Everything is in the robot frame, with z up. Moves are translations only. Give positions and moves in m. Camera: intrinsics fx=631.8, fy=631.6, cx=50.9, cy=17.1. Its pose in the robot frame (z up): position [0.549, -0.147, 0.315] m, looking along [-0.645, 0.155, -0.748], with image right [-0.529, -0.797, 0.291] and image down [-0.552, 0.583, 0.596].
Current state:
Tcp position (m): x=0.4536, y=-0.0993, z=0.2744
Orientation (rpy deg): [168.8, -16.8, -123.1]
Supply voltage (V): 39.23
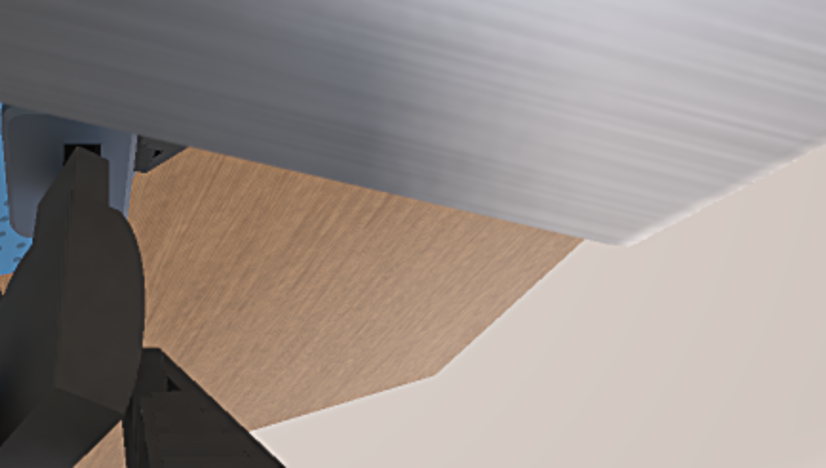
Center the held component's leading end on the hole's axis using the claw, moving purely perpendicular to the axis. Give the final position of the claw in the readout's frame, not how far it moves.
x=0.4529, y=-0.1010, z=0.2750

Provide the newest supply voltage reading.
39.23 V
